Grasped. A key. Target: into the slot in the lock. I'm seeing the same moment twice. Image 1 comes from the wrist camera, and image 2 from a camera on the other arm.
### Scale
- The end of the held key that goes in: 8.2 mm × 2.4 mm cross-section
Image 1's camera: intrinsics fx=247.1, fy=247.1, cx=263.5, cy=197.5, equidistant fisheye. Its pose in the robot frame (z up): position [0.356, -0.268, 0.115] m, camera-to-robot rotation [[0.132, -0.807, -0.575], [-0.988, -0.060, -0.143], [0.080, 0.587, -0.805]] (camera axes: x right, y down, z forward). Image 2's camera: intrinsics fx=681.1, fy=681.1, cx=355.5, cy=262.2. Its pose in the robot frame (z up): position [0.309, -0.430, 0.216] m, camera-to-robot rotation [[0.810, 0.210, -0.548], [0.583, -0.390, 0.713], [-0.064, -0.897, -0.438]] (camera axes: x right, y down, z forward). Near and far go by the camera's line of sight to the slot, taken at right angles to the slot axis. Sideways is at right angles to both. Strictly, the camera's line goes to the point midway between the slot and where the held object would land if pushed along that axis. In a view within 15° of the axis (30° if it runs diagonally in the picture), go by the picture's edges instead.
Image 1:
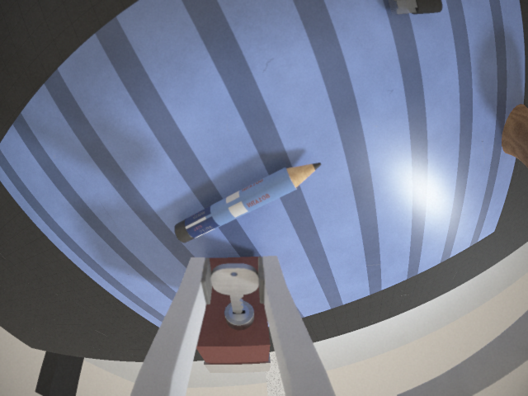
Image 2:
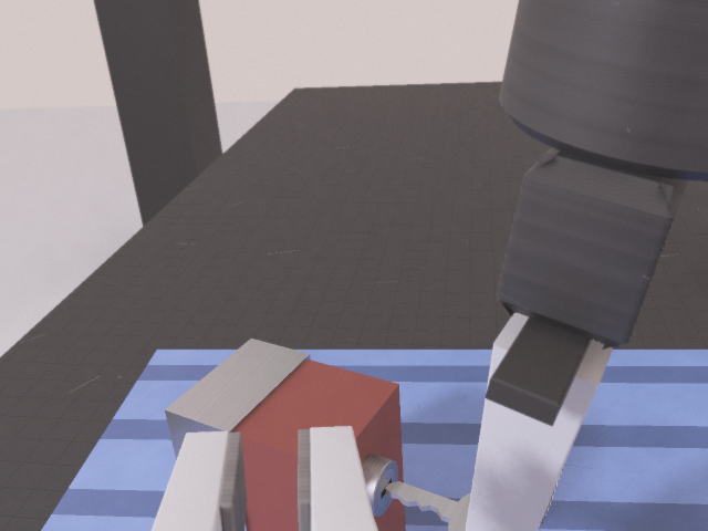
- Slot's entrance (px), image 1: [239, 312]
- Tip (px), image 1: [239, 312]
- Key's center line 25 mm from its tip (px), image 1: [236, 293]
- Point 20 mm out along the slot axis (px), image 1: [236, 297]
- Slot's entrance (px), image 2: [386, 488]
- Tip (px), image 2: [386, 488]
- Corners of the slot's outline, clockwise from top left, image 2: [391, 477], [391, 483], [381, 499], [380, 493]
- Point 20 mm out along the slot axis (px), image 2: [437, 506]
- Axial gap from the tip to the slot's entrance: 0.2 mm
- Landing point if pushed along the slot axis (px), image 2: [386, 488]
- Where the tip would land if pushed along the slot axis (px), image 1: [239, 312]
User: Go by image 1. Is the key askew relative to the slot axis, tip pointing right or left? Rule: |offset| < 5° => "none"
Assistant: none
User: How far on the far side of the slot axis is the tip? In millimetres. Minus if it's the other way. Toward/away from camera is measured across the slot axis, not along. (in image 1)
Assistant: -0.1
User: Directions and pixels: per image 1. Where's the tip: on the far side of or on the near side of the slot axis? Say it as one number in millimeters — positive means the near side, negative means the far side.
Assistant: +0.1
